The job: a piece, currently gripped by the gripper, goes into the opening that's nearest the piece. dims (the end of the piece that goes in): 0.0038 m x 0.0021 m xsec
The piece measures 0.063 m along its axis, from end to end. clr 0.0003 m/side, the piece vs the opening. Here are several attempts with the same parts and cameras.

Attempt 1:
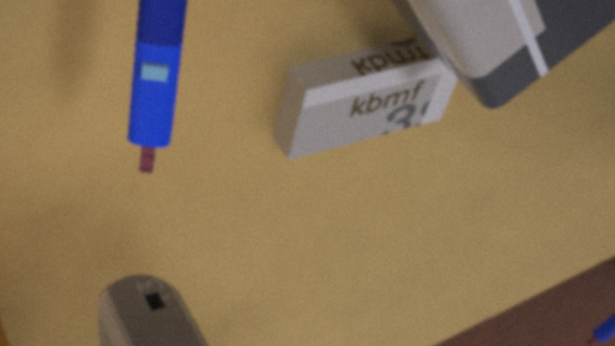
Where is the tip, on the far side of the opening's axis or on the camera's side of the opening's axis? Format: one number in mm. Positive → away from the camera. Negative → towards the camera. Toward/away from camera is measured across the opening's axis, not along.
2.8
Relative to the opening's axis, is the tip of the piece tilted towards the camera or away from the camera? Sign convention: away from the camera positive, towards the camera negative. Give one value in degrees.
-2
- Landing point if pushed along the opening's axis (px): (148, 290)

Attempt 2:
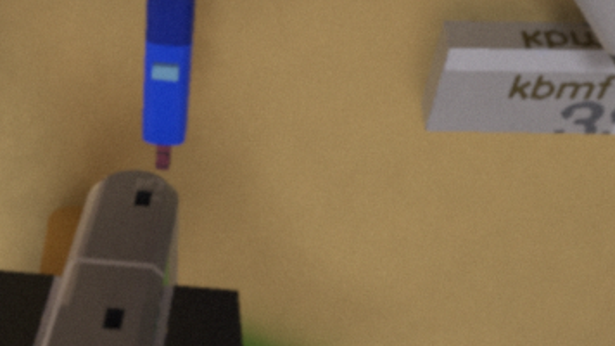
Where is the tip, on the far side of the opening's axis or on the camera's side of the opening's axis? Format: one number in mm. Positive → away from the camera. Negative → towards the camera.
0.3
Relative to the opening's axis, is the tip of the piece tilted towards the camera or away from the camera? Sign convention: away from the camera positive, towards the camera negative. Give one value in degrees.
-1
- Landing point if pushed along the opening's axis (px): (163, 197)

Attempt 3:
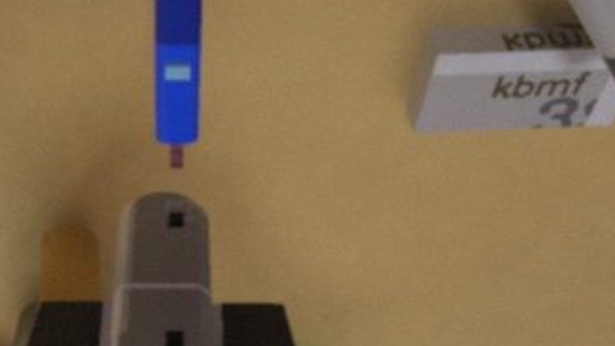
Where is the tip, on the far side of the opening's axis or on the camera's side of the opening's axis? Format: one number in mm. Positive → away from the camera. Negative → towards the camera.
0.2
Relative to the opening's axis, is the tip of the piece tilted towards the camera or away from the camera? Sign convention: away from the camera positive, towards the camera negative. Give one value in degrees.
0
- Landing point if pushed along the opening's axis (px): (175, 219)

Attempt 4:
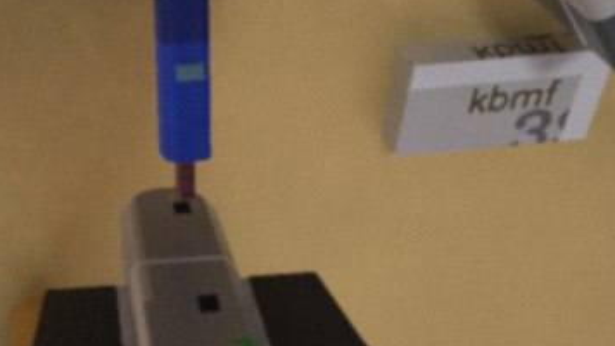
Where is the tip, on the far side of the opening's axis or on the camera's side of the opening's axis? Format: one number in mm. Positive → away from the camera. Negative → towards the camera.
-4.8
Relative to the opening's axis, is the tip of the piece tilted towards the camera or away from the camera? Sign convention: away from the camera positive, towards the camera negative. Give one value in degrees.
-7
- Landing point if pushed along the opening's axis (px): (185, 221)

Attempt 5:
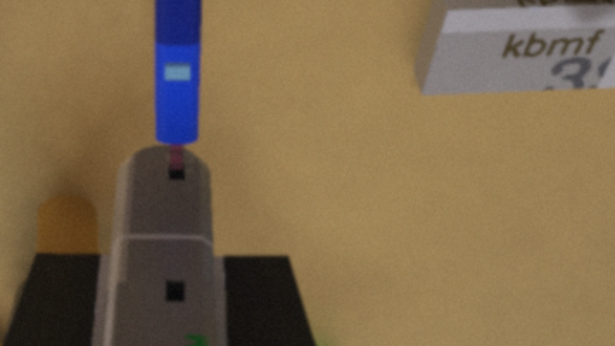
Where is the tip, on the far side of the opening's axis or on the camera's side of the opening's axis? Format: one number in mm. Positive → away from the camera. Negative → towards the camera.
0.0
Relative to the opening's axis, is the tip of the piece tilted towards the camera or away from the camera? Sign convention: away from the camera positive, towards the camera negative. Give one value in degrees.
0
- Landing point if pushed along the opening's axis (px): (176, 172)

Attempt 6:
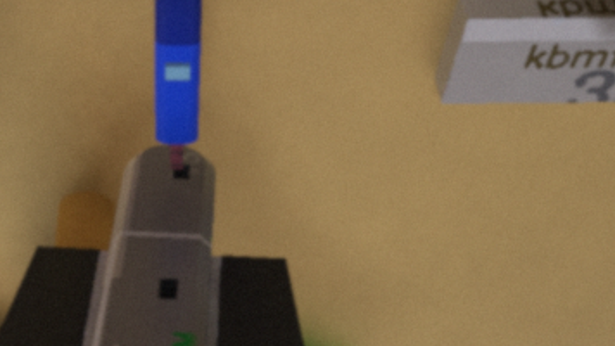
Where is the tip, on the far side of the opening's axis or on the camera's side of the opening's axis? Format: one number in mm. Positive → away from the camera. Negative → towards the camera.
-1.4
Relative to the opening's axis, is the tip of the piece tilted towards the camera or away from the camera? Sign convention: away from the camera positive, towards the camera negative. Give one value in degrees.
0
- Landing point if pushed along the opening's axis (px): (176, 176)

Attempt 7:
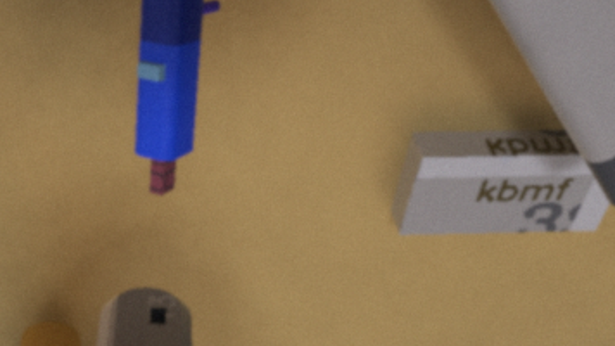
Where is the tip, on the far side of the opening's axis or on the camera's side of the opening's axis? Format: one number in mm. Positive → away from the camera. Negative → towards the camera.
0.0
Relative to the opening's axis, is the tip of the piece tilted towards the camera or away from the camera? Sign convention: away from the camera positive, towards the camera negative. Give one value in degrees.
-9
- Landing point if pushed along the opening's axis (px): (158, 315)
